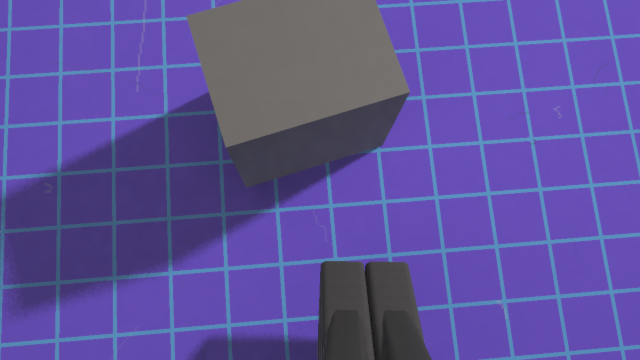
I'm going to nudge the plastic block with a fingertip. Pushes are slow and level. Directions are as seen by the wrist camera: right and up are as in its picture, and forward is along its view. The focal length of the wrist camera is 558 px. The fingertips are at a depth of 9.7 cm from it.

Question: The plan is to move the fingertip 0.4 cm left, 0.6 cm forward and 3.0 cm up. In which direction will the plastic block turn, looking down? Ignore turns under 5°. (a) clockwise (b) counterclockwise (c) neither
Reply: b

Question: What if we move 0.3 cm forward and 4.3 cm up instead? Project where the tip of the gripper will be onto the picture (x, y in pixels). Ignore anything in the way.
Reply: [359, 59]

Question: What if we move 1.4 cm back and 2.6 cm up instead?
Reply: [367, 154]
